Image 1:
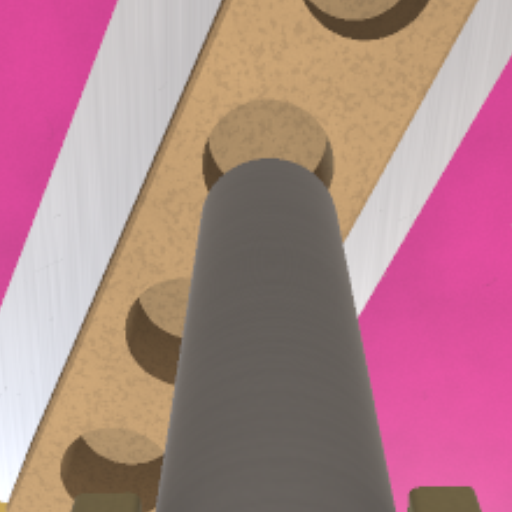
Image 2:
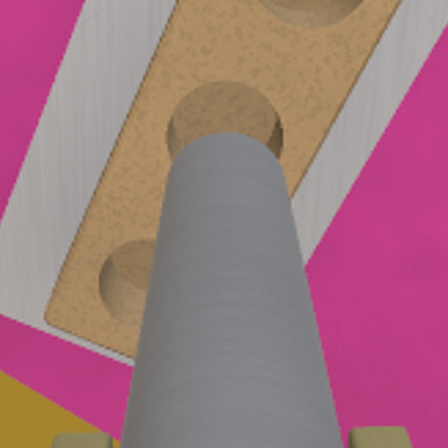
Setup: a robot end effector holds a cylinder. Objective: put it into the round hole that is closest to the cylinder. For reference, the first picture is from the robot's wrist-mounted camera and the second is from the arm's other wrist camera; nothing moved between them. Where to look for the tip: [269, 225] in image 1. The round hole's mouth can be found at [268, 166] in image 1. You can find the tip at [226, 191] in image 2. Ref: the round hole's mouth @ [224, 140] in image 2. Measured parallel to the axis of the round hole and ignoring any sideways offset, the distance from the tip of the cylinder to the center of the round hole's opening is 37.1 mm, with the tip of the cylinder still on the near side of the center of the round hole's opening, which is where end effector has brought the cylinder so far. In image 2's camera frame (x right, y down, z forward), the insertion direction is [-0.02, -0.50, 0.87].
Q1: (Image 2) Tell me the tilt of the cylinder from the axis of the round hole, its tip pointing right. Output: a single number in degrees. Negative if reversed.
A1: 0
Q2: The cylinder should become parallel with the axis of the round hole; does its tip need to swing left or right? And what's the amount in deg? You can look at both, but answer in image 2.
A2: 0°
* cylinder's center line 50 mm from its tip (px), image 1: [271, 355]
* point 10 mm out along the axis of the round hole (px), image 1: [268, 180]
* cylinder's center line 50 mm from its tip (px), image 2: [228, 298]
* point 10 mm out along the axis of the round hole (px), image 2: [225, 152]
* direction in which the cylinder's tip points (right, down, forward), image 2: [-0.01, -0.49, 0.87]
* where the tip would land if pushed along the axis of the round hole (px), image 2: [224, 140]
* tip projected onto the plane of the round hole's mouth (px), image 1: [268, 166]
